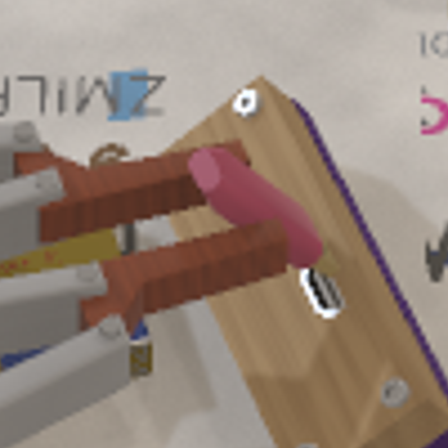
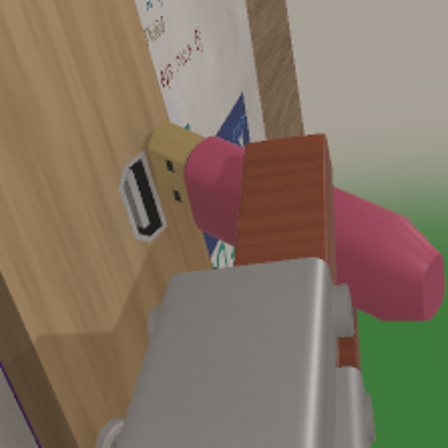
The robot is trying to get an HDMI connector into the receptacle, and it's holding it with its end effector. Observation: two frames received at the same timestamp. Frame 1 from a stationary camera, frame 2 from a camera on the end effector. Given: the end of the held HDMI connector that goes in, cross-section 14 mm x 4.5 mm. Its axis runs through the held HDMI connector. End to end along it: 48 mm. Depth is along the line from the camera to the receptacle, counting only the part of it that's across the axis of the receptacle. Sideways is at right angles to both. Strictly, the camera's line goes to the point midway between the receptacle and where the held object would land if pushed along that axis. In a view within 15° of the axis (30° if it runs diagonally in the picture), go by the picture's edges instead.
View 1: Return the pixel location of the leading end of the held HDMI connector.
[319, 252]
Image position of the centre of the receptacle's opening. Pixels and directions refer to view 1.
[321, 287]
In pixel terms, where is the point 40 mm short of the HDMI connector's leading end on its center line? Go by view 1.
[225, 184]
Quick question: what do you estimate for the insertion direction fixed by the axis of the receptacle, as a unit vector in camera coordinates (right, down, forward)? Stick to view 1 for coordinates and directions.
[0.55, 0.31, 0.78]
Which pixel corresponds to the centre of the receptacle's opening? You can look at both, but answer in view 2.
[141, 201]
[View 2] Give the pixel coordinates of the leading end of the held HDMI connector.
[163, 162]
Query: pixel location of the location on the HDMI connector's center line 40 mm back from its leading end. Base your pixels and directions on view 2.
[380, 263]
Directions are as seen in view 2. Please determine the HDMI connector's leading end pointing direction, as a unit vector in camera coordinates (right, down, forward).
[-0.80, -0.25, 0.54]
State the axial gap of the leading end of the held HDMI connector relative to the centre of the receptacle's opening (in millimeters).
2.9 mm
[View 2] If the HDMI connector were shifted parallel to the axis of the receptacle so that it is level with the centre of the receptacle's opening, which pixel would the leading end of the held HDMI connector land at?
[150, 157]
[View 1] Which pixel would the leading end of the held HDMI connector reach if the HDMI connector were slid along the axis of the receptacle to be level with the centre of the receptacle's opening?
[326, 257]
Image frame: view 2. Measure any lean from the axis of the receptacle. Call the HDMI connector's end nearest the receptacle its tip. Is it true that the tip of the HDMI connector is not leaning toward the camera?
No
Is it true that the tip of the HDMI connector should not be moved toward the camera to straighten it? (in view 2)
Yes
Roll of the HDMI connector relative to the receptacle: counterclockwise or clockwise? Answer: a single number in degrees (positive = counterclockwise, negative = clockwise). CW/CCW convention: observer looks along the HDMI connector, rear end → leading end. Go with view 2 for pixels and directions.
0
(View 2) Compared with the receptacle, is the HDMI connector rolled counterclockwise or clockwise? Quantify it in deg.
0°
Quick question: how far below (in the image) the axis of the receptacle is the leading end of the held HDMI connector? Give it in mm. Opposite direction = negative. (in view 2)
-6.7
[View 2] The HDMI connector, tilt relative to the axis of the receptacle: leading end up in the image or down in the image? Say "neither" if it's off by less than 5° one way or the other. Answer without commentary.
neither
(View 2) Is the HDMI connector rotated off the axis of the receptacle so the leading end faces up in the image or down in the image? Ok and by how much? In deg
up, 2°
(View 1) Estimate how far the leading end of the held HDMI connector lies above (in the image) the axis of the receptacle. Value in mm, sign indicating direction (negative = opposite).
5.8
